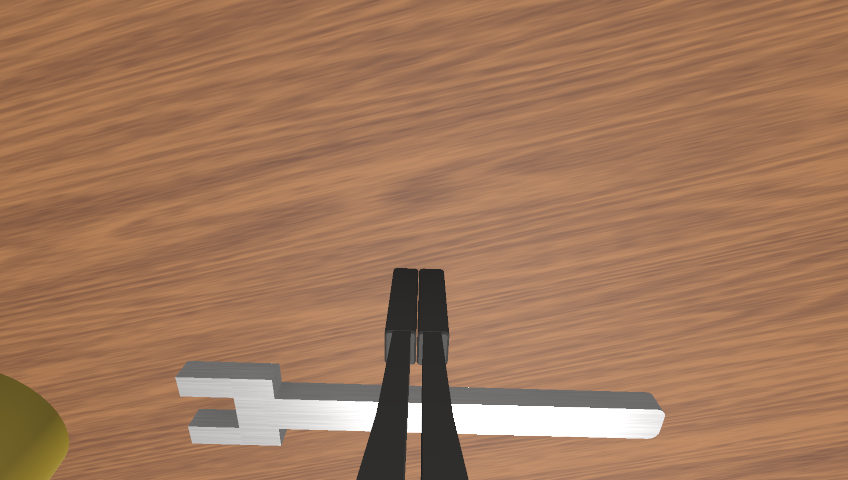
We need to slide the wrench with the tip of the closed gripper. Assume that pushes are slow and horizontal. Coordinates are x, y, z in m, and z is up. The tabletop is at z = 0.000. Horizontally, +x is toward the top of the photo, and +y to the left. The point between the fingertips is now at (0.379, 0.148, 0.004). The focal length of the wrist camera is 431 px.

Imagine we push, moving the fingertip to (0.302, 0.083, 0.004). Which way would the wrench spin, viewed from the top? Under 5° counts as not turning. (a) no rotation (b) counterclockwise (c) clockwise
c

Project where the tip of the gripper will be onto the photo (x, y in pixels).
(587, 457)

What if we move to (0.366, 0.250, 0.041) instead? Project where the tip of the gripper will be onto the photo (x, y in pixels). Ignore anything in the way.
(3, 402)
